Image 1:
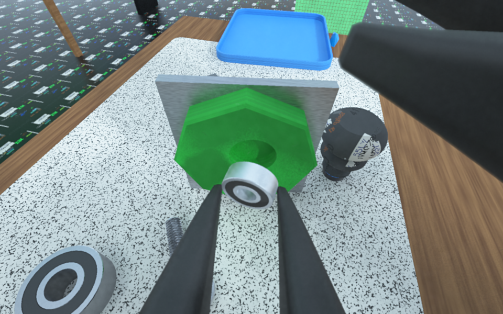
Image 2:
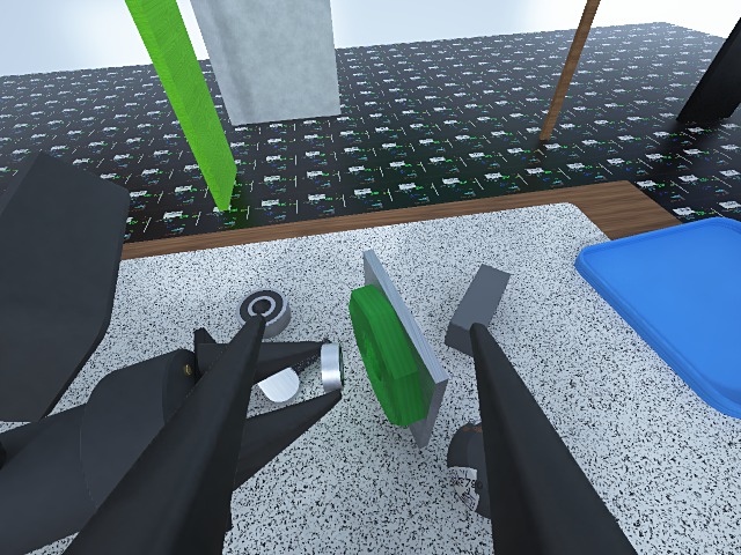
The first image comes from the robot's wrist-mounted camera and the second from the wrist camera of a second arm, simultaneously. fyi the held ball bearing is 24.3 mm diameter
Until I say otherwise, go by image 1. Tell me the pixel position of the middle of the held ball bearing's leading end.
(252, 178)

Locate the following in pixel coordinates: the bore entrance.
(252, 156)

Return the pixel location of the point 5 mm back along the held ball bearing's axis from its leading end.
(249, 187)

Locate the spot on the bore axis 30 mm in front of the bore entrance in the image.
(251, 208)

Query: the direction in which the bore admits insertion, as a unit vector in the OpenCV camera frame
[0.03, -0.76, 0.64]

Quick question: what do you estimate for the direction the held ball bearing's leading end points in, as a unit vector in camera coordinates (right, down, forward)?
[0.32, -0.73, 0.60]

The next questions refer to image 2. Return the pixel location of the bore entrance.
(372, 358)

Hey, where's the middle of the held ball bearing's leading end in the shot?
(341, 366)

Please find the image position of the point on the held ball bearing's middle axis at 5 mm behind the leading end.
(331, 367)

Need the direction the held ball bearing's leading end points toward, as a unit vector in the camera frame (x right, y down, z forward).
[1.00, -0.09, 0.01]

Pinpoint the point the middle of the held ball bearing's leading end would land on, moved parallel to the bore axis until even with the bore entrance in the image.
(372, 355)

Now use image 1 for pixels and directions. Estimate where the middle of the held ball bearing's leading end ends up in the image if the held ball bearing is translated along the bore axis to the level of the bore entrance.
(253, 151)

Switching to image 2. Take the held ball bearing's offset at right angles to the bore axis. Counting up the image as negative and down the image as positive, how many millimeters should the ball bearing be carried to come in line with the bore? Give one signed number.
+1.6 mm

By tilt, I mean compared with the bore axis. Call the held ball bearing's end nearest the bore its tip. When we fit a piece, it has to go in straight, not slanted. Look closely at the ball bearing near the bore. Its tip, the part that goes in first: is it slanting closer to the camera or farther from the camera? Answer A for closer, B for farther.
A

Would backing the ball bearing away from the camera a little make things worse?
No

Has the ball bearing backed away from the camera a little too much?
No
